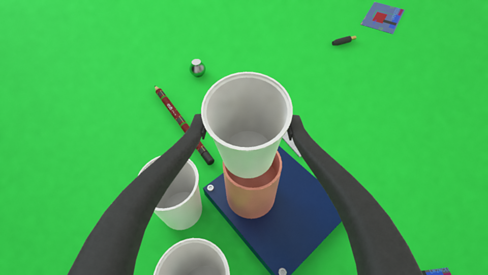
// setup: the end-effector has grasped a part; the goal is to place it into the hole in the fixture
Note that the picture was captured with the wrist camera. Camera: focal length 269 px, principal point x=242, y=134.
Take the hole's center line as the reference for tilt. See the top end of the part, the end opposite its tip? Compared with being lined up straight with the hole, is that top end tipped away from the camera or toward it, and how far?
Toward the camera, 10.0 degrees.
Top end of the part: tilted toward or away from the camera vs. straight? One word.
toward
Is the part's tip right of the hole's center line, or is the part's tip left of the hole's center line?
left
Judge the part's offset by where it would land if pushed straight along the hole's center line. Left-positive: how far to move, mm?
-3.5 mm
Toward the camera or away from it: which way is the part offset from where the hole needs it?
Away
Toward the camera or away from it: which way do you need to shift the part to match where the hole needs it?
Toward
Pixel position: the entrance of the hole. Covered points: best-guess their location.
x=252, y=162
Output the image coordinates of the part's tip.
x=248, y=153
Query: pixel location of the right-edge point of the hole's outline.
x=279, y=163
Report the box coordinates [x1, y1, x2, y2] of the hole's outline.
[224, 139, 279, 187]
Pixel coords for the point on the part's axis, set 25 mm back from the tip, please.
x=247, y=139
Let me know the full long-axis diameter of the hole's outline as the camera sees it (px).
55
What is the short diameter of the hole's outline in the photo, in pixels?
47
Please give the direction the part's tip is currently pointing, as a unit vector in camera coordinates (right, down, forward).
[0.03, 0.44, 0.90]
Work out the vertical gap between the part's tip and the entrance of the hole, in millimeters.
8.1
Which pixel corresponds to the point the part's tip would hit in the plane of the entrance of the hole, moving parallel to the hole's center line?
x=247, y=158
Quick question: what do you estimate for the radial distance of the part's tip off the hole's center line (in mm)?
4.7
